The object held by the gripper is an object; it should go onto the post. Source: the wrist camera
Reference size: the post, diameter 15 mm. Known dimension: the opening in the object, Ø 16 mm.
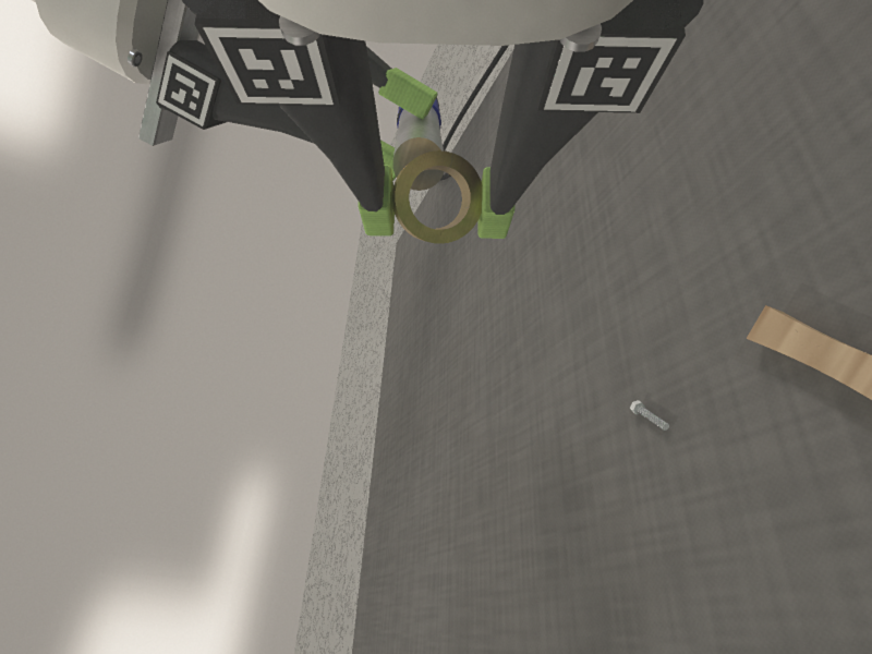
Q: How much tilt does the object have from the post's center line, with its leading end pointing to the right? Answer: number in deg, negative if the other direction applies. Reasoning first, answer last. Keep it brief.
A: Leading end at (433, 199)
10 mm back along its center line: (440, 198)
If it were straight, that would be at (434, 211)
The difference has a component of 5.8 px to the right
At about 3.87 px/mm, that's 5.8 / 3.87 = 1.5 mm
Its back end leans asin(1.5 / 10) = 9° that way, so its leading end points to the left
Final answer: -9
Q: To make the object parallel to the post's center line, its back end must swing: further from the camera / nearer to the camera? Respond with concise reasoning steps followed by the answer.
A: Leading end at (433, 199)
10 mm back along its center line: (440, 198)
If it were straight, that would be at (434, 211)
The difference has a component of 12.7 px nearer to the camera
At about 3.75 px/mm, that's 12.7 / 3.75 = 3.4 mm
Its back end leans asin(3.4 / 10) = 20° that way, so its leading end points further from the camera
Final answer: Further
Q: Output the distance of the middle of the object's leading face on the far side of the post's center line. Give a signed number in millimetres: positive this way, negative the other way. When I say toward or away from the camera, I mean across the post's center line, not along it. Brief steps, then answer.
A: Leading end at (433, 199), post at (419, 164)
Gap along the axis ≈ 10.2 mm
Pushed straight on, it lands at (432, 187)
Its miss has a component of 23.7 px further from the camera
Scale that way ≈ 3.46 px/mm
Offset = 23.7 / 3.46 = 6.8 mm
Final answer: 6.8
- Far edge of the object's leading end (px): (437, 241)
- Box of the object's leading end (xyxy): [391, 155, 474, 241]
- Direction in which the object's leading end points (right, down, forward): [-0.17, -0.20, 0.97]
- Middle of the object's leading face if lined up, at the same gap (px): (419, 175)
